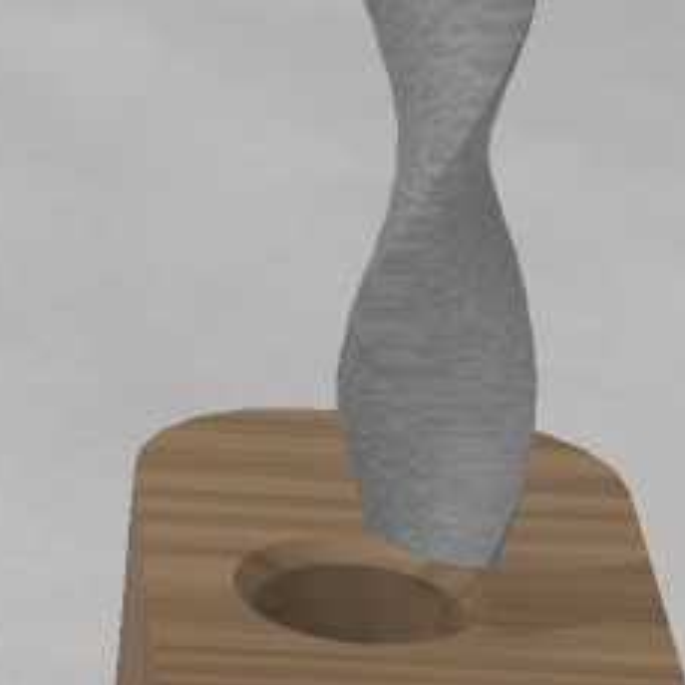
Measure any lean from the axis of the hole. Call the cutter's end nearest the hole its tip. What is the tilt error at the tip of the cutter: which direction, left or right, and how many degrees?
Right, 5°

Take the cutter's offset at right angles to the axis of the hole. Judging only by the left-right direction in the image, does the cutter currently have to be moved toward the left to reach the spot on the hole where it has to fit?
Yes

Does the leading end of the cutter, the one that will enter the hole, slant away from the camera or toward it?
toward
